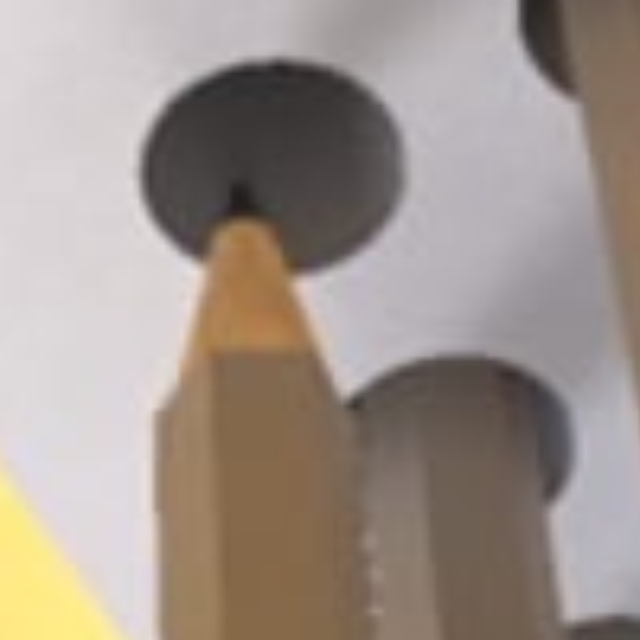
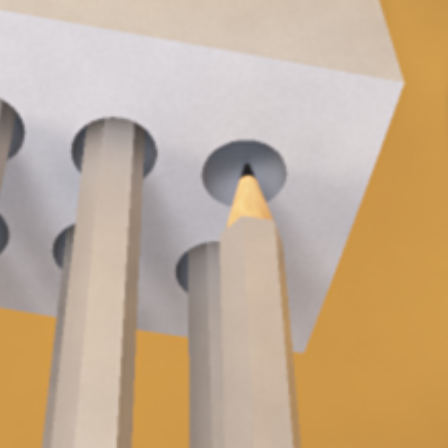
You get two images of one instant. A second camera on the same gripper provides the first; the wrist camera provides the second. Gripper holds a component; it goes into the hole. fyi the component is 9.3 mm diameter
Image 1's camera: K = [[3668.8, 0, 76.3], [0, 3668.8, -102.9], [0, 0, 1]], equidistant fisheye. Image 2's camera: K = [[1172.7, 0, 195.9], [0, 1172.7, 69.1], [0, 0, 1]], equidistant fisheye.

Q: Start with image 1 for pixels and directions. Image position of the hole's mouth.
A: [273, 171]

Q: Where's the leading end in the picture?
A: [240, 188]

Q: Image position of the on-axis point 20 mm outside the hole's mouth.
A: [291, 426]

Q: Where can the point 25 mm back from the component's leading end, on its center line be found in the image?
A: [261, 520]

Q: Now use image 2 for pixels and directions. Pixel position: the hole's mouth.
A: [244, 174]

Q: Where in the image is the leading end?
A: [247, 166]

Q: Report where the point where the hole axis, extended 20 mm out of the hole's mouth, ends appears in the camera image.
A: [250, 258]

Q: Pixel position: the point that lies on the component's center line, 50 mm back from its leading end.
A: [261, 406]

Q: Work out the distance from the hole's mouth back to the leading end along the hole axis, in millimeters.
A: 0 mm

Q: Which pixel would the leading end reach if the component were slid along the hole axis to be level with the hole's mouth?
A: [247, 165]

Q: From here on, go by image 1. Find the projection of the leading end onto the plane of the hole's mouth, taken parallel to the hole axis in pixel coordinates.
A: [240, 186]

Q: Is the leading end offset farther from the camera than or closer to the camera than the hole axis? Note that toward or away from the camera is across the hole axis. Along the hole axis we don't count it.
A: Farther

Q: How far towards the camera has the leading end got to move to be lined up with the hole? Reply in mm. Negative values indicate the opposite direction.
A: 1

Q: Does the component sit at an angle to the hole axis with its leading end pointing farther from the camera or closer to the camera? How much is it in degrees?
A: Closer, 1°

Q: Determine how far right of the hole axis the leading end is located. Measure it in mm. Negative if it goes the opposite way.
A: -2

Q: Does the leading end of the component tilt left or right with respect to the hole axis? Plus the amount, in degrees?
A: 0°

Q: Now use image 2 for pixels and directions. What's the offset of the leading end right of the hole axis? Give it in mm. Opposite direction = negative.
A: 1
